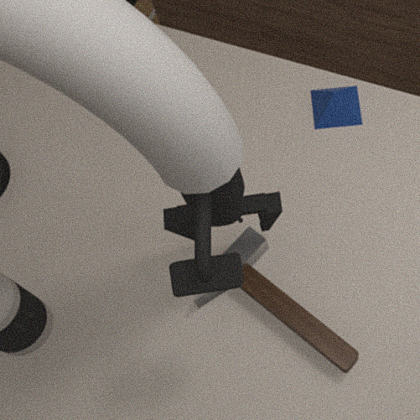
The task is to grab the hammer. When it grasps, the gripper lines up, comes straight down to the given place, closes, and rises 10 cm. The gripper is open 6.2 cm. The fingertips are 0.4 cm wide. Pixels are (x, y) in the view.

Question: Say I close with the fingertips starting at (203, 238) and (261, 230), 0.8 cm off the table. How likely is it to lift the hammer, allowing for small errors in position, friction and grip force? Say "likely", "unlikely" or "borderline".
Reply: unlikely
